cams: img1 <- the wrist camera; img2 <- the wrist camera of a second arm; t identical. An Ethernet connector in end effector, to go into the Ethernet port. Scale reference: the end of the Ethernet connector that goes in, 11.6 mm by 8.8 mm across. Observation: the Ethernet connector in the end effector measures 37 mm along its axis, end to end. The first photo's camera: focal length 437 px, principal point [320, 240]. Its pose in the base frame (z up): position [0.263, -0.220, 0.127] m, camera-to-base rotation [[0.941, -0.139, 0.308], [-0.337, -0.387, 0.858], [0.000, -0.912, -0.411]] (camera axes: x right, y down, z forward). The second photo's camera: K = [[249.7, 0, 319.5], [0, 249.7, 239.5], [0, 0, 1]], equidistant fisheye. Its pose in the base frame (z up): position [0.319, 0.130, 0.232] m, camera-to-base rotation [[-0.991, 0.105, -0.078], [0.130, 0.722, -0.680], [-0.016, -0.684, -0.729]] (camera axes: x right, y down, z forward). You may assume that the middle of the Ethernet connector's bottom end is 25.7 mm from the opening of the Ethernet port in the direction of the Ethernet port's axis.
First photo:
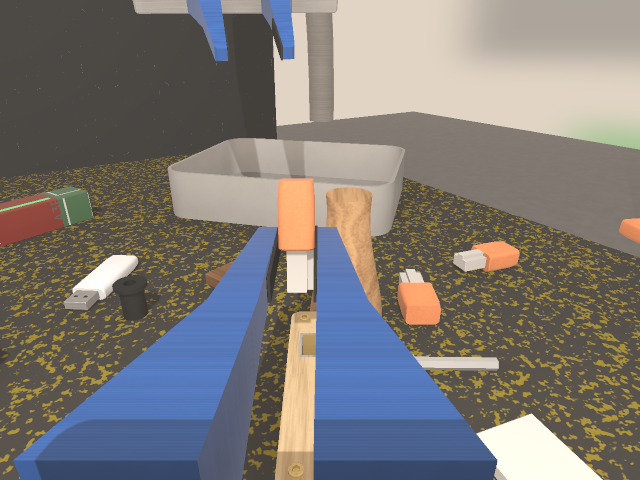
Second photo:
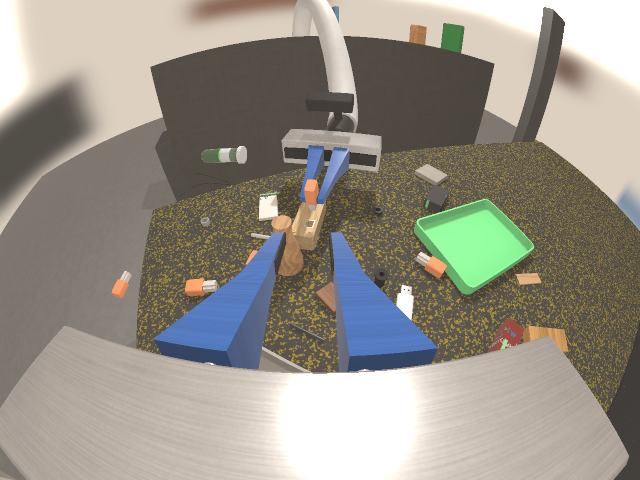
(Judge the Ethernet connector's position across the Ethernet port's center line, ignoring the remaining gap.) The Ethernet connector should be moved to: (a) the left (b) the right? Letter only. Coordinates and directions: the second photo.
a

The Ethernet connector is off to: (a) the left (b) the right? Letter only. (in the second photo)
b

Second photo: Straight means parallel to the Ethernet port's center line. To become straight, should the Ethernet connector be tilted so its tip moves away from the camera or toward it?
It should be tilted so its tip moves toward the camera.

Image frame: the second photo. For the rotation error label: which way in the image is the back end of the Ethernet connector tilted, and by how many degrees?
Left, 3°

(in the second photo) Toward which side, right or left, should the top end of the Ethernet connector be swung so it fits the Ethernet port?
right
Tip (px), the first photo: [298, 288]
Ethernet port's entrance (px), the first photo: [311, 344]
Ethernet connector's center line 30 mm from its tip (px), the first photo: [297, 201]
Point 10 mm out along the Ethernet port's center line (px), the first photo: [311, 322]
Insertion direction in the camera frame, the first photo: [0.00, 0.91, 0.41]
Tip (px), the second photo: [313, 206]
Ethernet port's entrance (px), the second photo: [310, 223]
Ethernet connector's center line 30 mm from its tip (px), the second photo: [311, 189]
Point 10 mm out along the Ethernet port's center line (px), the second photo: [310, 217]
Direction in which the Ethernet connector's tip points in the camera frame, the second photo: [0.06, 0.50, 0.86]
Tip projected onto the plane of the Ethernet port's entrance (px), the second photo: [314, 223]
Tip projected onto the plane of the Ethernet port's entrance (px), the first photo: [299, 348]

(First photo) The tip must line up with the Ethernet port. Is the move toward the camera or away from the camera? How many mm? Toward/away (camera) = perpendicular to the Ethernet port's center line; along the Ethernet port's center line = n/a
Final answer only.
Away, 2.0 mm

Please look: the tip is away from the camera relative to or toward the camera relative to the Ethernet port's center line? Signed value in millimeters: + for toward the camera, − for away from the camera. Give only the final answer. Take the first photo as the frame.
2.0
